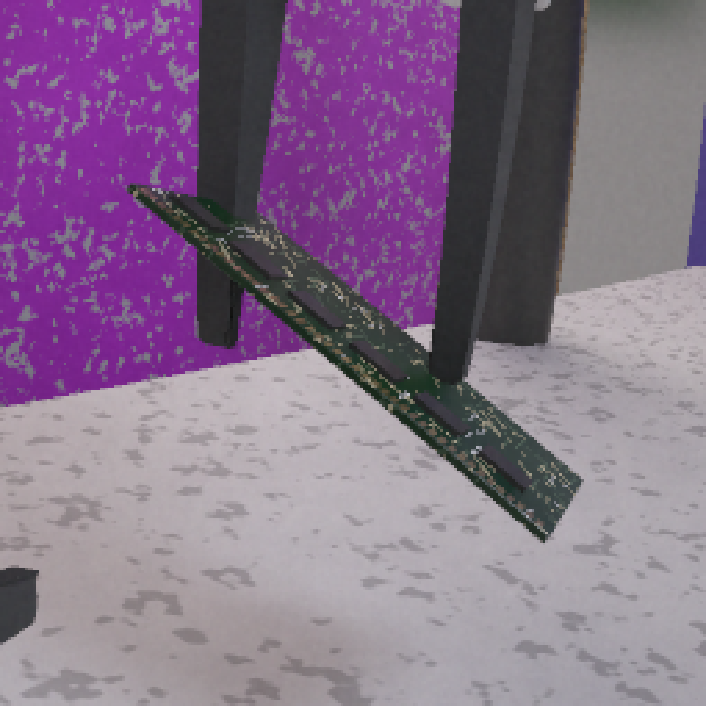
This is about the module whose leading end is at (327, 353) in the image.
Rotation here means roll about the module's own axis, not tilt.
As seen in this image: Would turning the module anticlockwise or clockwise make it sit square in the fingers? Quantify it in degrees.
Anticlockwise, 30°
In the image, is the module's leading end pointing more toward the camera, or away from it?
Toward
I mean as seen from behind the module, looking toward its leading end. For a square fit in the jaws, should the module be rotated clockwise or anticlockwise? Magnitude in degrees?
Clockwise, 30°
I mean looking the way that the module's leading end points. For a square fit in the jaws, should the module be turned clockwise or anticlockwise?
Clockwise
